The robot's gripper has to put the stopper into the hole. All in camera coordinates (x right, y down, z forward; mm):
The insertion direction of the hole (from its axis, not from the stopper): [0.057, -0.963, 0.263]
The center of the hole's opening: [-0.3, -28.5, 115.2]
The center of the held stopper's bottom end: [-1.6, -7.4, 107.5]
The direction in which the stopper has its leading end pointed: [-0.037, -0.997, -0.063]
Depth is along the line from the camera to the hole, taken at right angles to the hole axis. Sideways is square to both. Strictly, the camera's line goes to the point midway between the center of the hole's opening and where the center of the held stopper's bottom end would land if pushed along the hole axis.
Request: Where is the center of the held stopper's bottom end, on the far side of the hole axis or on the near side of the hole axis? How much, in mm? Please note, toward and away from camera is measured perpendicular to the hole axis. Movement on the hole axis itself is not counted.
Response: near side, 1.9 mm
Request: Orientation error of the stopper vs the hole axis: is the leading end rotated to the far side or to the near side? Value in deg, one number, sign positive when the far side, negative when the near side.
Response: -19
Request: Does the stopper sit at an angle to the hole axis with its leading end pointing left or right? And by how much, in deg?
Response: left, 6°
